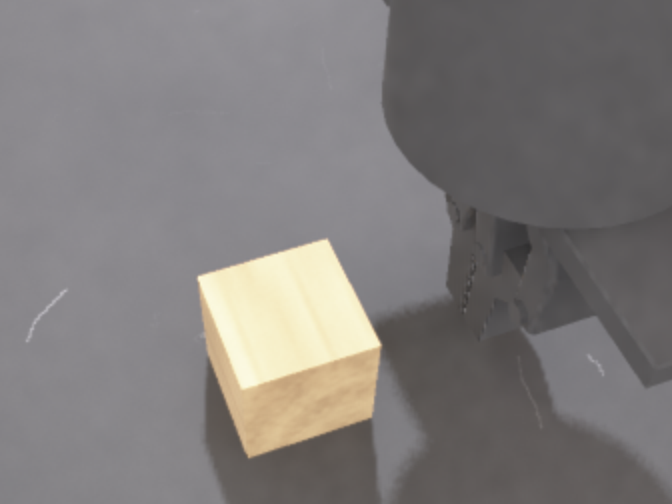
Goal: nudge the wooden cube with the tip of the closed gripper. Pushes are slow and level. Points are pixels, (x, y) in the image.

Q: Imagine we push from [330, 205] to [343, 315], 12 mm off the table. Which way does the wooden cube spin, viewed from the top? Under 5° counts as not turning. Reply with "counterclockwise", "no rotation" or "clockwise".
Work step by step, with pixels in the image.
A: In the image, it goes mostly down.
The center of mass is at [287, 349]. Projected to the push's height, it's at [287, 355].
The push's line passes right of the center of mass.
Pushing down, right of the center of mass, turns it clockwise.
Answer: clockwise
